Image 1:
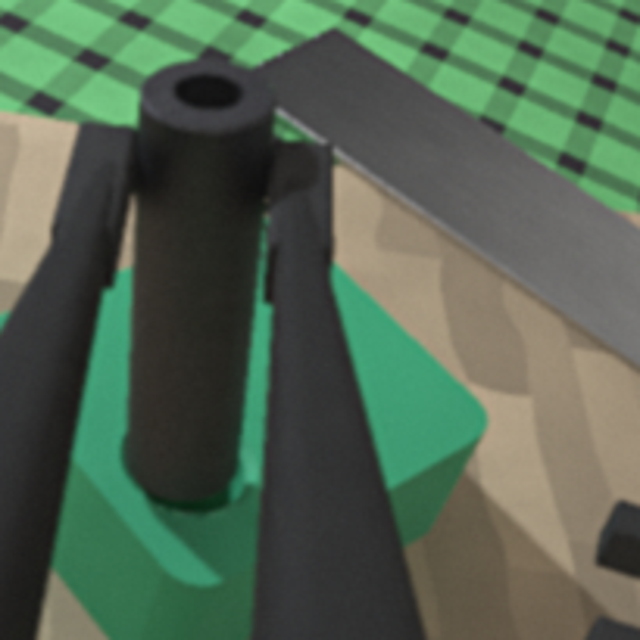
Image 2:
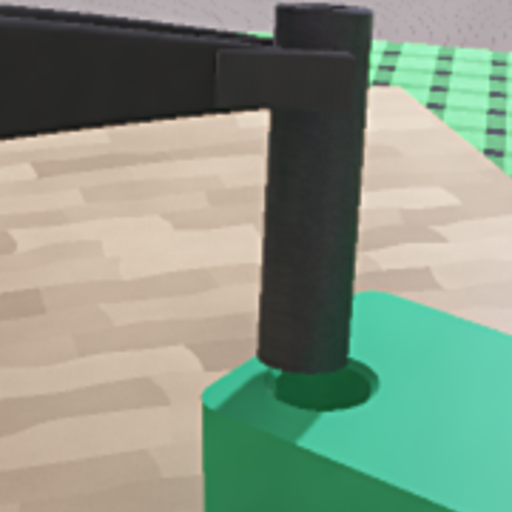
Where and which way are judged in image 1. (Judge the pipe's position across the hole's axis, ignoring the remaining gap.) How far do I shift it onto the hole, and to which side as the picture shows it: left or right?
1.1 mm to the right
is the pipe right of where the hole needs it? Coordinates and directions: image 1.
no
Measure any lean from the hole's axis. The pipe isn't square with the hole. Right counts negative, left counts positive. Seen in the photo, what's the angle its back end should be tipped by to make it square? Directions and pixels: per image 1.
-10°
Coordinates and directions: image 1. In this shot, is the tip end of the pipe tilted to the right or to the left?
It's tilted to the right.
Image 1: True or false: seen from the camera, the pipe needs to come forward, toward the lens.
False
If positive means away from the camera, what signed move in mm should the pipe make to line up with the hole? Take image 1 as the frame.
+4.2 mm
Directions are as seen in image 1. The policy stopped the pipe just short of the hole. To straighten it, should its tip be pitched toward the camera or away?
Its tip should be pitched away from the camera.
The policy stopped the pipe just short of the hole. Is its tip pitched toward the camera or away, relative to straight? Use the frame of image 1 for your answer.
Its tip is pitched toward the camera.
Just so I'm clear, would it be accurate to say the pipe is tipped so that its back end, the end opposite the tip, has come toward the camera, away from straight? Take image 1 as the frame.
No
